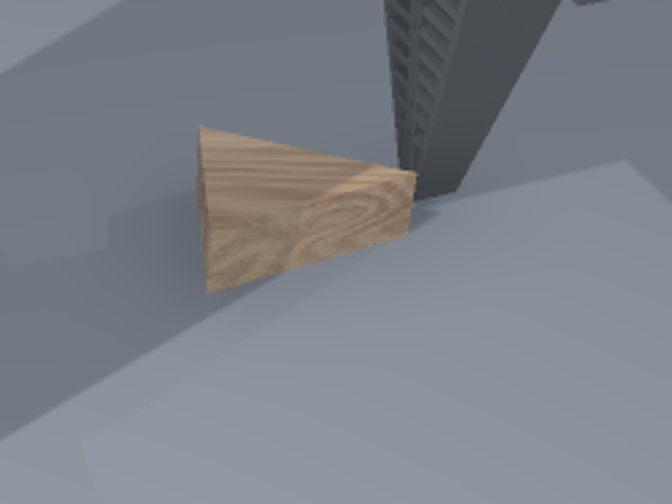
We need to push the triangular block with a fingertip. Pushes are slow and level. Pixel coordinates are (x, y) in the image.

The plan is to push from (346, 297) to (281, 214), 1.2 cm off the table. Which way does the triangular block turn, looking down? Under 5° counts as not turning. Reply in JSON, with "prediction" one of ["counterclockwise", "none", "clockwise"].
{"prediction": "none"}
